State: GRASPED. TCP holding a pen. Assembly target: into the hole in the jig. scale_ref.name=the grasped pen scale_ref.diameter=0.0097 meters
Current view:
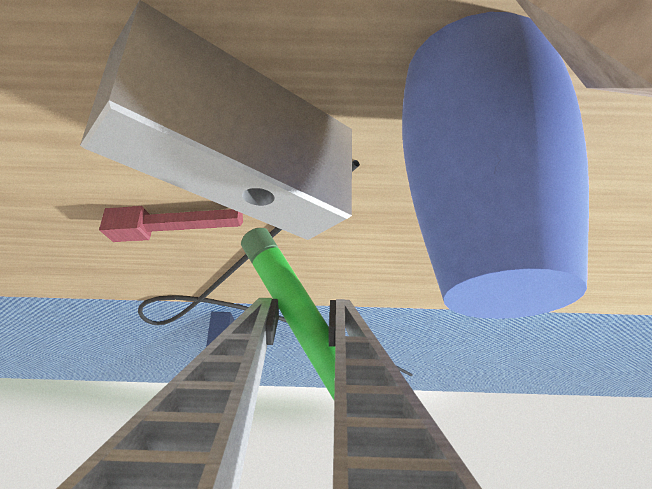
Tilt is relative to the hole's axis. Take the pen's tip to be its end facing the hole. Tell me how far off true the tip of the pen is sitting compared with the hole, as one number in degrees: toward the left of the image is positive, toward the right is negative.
32.6°
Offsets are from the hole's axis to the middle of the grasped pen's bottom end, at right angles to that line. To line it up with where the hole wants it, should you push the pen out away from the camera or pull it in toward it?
Push out
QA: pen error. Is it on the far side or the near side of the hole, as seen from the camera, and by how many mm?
Near side, 2.3 mm
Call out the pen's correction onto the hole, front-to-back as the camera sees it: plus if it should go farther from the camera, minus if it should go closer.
+2.3 mm
